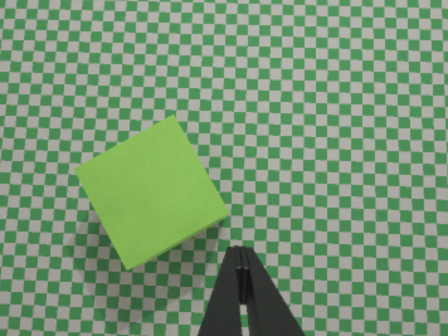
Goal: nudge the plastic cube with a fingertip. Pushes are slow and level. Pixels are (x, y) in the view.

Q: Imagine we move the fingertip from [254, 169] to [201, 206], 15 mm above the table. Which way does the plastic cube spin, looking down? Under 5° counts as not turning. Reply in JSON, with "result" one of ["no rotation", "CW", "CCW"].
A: {"result": "CW"}
